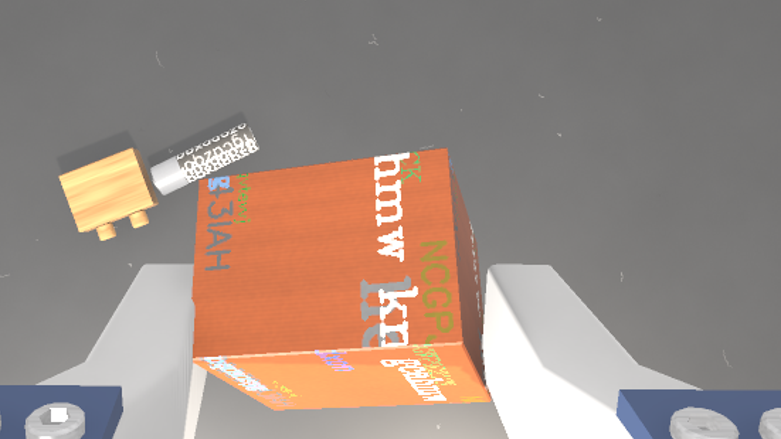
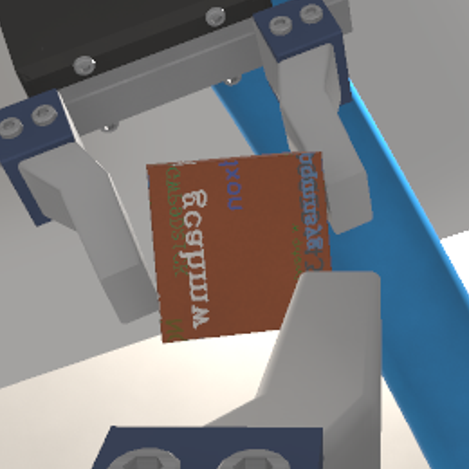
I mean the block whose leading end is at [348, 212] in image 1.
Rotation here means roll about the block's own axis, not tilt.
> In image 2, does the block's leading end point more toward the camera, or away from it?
toward
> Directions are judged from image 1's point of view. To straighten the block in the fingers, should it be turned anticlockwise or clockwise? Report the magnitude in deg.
17 degrees clockwise
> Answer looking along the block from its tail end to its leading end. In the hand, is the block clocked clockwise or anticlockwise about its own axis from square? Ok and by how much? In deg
17 degrees anticlockwise
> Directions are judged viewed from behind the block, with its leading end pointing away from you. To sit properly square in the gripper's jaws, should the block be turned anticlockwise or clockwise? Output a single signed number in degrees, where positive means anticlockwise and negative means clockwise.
-17
